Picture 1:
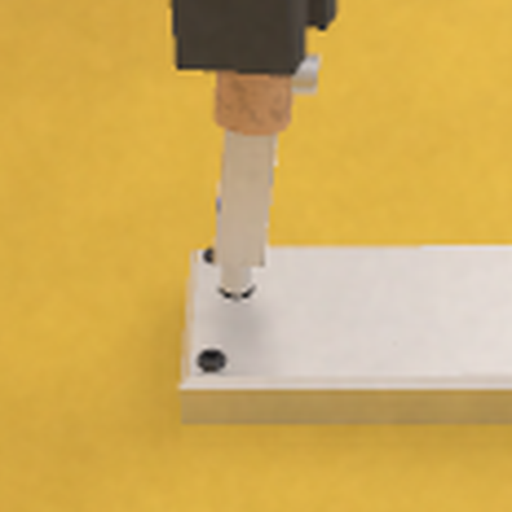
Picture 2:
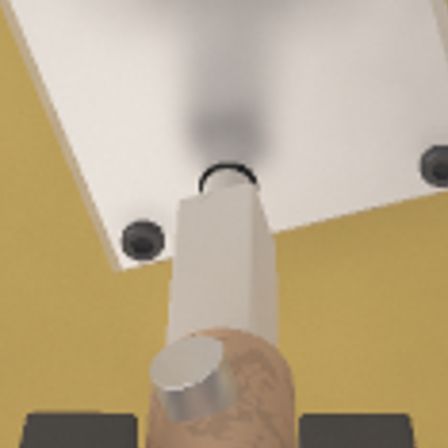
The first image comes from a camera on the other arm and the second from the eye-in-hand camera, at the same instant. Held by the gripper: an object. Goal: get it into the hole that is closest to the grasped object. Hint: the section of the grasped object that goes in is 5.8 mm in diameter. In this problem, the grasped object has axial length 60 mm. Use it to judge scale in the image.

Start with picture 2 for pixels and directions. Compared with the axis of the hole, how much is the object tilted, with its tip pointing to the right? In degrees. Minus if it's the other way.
1
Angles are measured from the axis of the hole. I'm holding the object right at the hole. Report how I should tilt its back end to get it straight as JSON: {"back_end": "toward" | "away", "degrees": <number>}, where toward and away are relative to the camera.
{"back_end": "away", "degrees": 5}
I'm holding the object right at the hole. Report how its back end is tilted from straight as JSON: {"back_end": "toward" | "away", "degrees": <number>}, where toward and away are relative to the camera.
{"back_end": "toward", "degrees": 5}
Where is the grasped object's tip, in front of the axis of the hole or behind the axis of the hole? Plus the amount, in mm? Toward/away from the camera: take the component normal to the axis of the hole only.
behind, 0.2 mm
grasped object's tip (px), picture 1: (235, 287)
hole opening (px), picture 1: (236, 289)
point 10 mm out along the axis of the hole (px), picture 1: (235, 244)
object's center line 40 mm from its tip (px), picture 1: (254, 94)
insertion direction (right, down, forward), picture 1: [0.05, 0.83, 0.56]
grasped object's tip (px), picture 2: (228, 189)
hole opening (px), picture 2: (228, 186)
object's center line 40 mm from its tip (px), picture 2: (221, 420)
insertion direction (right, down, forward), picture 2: [-0.01, -0.44, 0.90]
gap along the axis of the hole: 0.4 mm
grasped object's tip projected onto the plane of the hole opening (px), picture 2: (227, 187)
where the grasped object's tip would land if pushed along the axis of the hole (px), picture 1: (235, 288)
